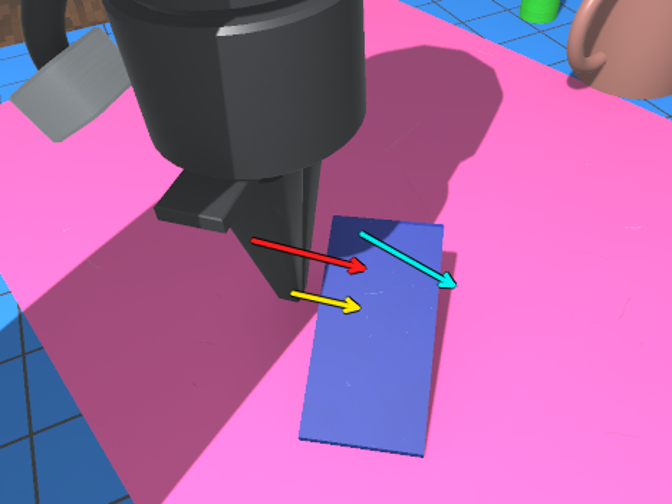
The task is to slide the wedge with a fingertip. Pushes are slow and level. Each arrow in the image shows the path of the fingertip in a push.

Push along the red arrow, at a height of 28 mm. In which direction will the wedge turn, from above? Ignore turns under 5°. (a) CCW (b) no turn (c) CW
c
